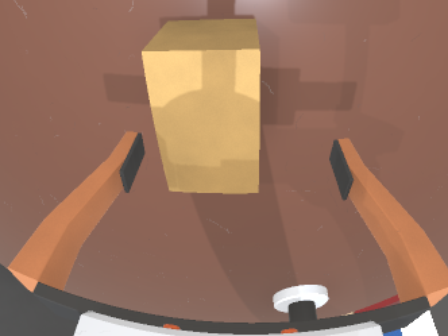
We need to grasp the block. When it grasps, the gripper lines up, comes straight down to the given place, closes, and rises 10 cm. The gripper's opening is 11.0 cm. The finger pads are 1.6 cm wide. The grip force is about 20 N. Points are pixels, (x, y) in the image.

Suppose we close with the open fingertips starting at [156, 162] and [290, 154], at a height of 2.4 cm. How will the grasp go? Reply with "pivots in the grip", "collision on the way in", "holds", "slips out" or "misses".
holds
